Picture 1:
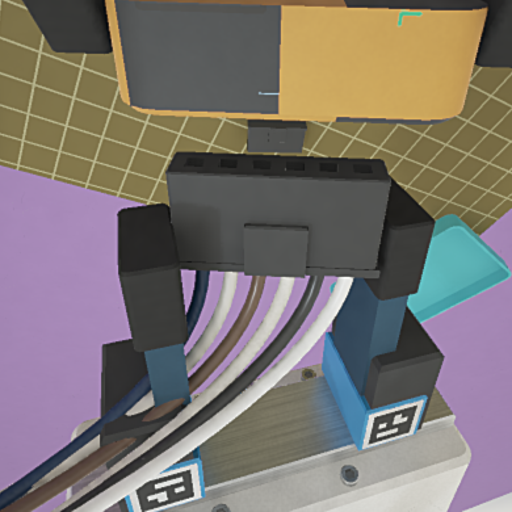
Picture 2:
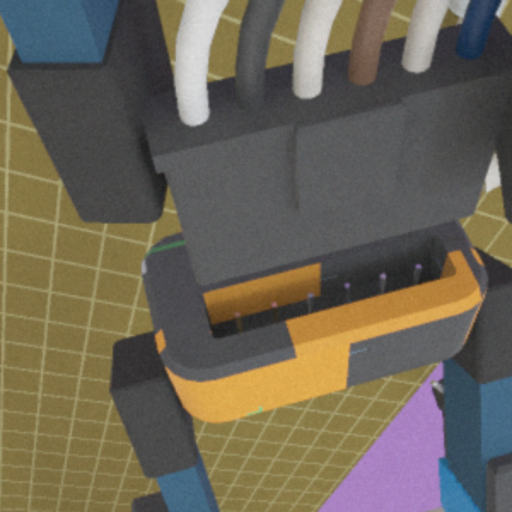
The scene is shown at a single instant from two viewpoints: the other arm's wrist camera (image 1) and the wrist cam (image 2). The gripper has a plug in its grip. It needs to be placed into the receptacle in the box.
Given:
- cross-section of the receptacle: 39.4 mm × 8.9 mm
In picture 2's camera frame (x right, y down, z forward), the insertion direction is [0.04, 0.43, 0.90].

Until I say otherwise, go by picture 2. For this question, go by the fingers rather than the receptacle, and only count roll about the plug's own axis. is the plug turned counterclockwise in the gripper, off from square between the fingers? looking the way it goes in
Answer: yes

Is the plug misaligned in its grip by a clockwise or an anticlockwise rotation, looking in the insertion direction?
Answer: Anticlockwise

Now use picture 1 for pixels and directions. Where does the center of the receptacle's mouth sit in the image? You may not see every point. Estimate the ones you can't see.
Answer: (280,98)

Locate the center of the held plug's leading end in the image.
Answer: (278,165)

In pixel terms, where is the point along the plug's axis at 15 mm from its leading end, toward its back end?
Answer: (276,232)

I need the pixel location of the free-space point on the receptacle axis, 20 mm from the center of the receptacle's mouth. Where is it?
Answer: (277,200)

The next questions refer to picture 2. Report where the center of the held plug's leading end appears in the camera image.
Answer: (330,228)

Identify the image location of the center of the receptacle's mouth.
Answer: (329,284)

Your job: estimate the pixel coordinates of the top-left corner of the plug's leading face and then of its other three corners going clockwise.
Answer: (185,240), (451,172), (476,216), (198,288)

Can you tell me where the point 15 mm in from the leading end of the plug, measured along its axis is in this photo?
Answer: (333,136)

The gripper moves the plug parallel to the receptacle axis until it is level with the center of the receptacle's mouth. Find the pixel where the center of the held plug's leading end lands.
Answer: (329,284)

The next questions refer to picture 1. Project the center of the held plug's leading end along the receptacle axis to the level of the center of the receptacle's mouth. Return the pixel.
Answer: (280,98)

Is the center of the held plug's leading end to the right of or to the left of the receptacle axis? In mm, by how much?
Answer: 0 mm
